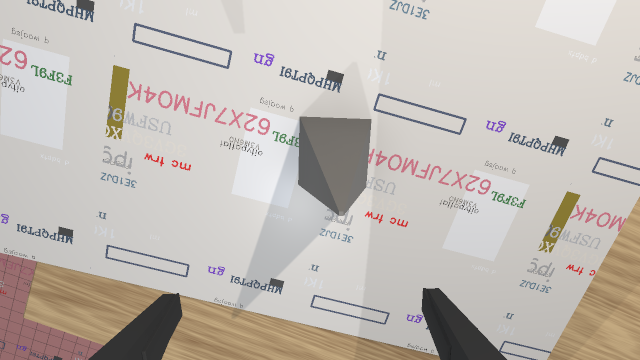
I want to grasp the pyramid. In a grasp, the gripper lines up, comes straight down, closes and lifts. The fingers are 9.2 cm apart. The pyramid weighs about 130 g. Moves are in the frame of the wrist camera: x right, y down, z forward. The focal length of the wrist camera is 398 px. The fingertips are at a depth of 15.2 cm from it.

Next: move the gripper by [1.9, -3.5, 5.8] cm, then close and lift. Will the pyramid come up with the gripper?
Yes

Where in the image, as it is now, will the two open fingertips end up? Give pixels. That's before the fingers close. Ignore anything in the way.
[255, 203] and [429, 199]
